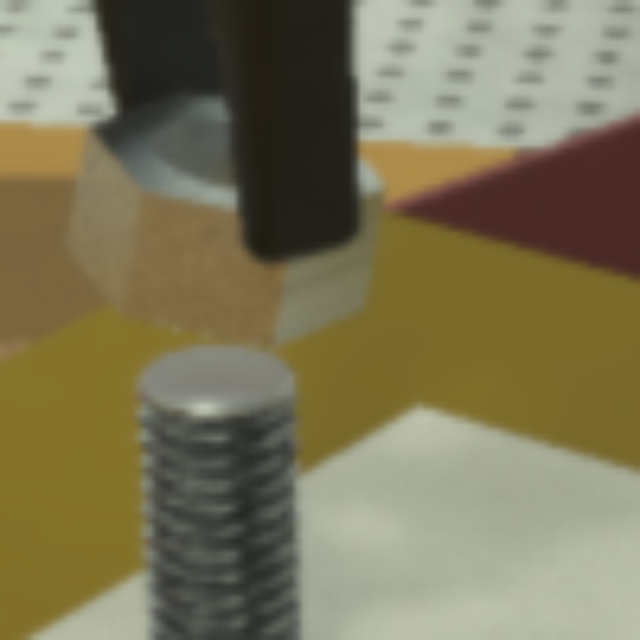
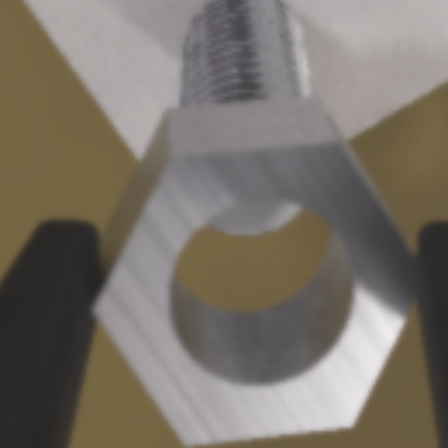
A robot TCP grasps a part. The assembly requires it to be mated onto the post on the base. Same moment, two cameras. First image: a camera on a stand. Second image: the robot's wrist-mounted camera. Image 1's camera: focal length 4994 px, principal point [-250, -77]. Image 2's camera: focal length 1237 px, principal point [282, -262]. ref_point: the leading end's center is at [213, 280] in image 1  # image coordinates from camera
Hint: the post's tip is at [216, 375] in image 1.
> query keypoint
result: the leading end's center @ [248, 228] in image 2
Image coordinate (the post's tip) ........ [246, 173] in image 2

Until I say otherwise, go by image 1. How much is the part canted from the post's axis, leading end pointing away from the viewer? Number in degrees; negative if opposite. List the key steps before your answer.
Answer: Leading end at [213, 280]
10 mm back along its center line: [229, 188]
If it were straight, that would be at [211, 186]
The difference has a component of 0.9 px toward the viewer
At about 3.96 px/mm, that's 0.9 / 3.96 = 0.2 mm
Its tail end leans asin(0.2 / 10) = 1° that way, so its leading end points away from the viewer
Final answer: 1
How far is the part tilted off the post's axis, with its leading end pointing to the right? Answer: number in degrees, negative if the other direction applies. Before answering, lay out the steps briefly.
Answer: Leading end at [213, 280]
10 mm back along its center line: [229, 188]
If it were straight, that would be at [211, 186]
The difference has a component of 18.7 px to the right
At about 10.32 px/mm, that's 18.7 / 10.32 = 1.8 mm
Its tail end leans asin(1.8 / 10) = 10° that way, so its leading end points to the left
Final answer: -10
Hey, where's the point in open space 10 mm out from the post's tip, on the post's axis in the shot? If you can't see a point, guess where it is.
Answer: [213, 282]
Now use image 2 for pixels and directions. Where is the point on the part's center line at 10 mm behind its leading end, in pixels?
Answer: [258, 274]
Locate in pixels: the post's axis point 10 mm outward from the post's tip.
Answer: [247, 227]
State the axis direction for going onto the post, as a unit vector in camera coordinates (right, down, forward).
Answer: [-0.04, -0.19, 0.98]
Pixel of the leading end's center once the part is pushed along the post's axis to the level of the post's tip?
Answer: [246, 173]
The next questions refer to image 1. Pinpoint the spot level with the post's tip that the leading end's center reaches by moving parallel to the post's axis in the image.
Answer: [216, 375]
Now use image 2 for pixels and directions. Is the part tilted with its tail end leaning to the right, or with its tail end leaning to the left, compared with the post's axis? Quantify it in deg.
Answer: Right, 5 degrees
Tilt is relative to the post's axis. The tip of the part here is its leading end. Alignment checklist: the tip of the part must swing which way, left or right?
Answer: right
